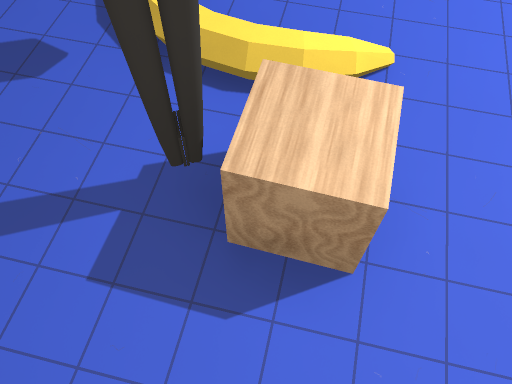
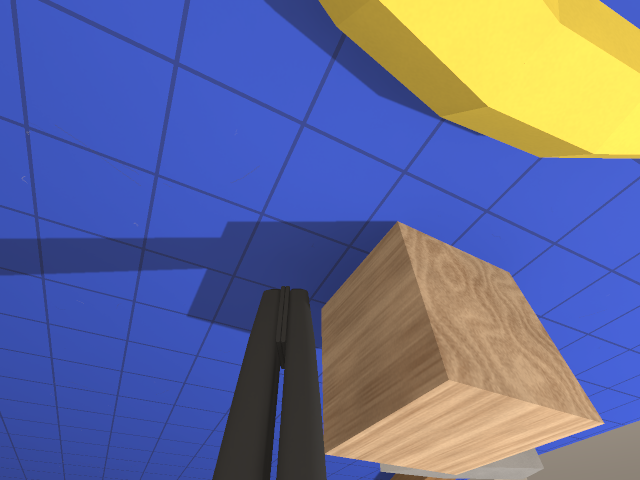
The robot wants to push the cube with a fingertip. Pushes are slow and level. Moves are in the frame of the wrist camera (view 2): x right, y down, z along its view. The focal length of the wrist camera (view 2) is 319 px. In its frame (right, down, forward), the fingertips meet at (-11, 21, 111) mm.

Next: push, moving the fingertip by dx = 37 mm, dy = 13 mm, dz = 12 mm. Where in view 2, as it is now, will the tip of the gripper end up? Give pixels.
(386, 328)

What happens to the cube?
It slides along with almost no turn.

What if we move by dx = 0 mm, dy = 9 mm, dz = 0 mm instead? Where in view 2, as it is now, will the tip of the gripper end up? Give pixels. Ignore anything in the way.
(287, 328)

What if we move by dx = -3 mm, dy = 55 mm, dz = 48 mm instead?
(292, 391)

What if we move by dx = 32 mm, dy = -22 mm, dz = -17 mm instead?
(390, 235)

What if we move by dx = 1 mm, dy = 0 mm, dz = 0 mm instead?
(291, 300)

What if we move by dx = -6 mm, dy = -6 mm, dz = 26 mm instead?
(280, 274)

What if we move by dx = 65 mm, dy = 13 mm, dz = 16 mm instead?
(456, 325)

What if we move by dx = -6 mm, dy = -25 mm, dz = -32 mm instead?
(251, 224)
